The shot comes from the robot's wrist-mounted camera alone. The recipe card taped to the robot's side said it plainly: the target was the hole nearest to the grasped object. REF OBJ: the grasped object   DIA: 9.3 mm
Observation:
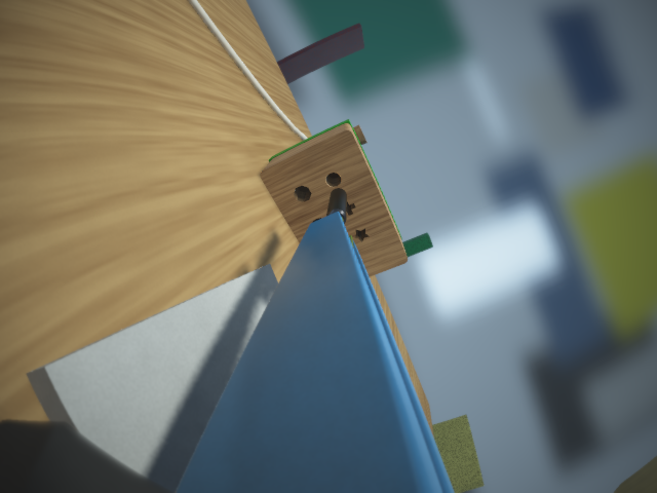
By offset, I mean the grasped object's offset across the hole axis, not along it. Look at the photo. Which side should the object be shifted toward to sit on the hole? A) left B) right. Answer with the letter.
A

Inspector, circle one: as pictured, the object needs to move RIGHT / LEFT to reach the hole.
Left

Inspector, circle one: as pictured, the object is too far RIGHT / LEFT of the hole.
Right
